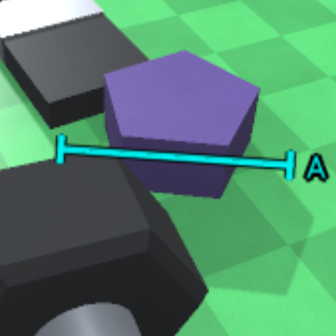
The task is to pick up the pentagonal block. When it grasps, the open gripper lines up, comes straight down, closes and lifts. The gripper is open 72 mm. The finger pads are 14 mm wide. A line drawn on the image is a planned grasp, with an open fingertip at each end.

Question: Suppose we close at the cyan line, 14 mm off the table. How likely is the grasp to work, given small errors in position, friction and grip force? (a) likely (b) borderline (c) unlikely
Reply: a
